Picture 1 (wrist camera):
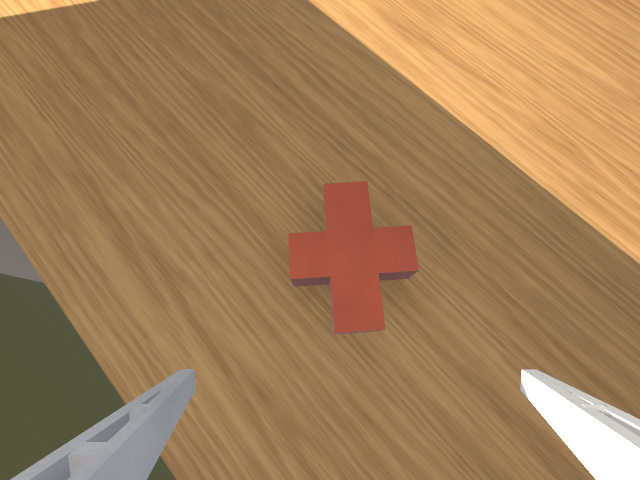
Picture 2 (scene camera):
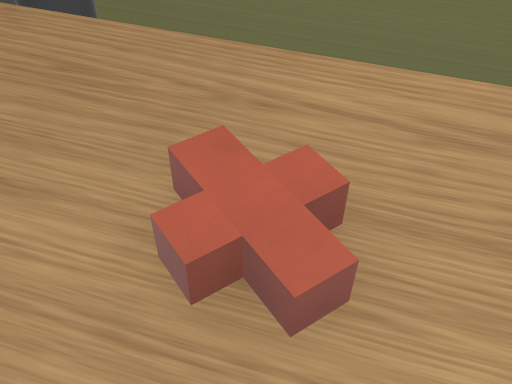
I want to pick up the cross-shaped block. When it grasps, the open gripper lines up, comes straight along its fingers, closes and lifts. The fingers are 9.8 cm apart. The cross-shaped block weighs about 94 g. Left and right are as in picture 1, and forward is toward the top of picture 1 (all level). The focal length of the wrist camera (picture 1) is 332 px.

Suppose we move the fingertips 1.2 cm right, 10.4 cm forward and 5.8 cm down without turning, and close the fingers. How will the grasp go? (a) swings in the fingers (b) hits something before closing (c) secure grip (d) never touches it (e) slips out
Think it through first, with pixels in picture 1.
Open fingertips: (274, 170) and (449, 168)
Their height above the table: 5.3 cm
Way in: clear.
Between the pads: nothing. They close 6.0 cm to the side of it.
Answer: d
